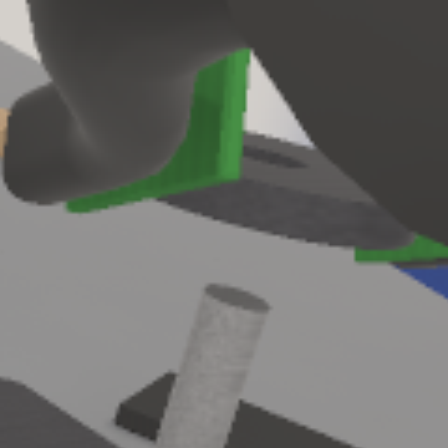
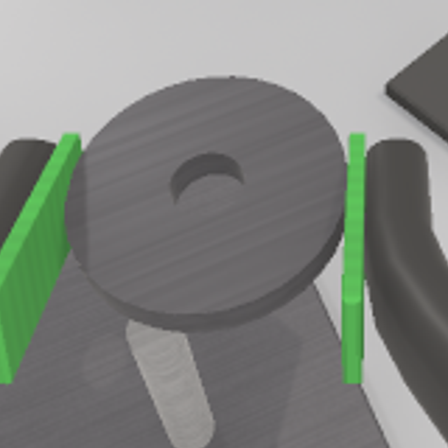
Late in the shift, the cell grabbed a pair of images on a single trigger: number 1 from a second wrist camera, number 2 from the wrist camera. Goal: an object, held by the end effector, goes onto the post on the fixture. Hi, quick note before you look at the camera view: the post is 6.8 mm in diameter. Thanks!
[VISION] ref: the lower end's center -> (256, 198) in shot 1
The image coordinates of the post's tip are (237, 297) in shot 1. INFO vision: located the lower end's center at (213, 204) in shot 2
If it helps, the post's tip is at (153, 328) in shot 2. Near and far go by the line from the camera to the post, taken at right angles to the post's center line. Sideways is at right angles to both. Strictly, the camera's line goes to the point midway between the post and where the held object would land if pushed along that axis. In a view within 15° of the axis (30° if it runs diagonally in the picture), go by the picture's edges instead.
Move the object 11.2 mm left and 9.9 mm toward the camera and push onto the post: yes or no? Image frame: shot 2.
No. Swing the object's top 3.0° toward the camera, pivoting on its lower end. Then make that move, and guide it straight on.
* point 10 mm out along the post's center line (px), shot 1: (267, 201)
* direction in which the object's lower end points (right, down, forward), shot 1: [-0.19, 0.93, 0.31]
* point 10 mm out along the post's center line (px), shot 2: (139, 291)
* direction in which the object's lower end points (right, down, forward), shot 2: [0.04, 0.70, 0.72]
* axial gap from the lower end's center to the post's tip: 7.2 mm
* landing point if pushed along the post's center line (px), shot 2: (219, 233)
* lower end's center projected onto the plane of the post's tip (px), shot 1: (237, 260)
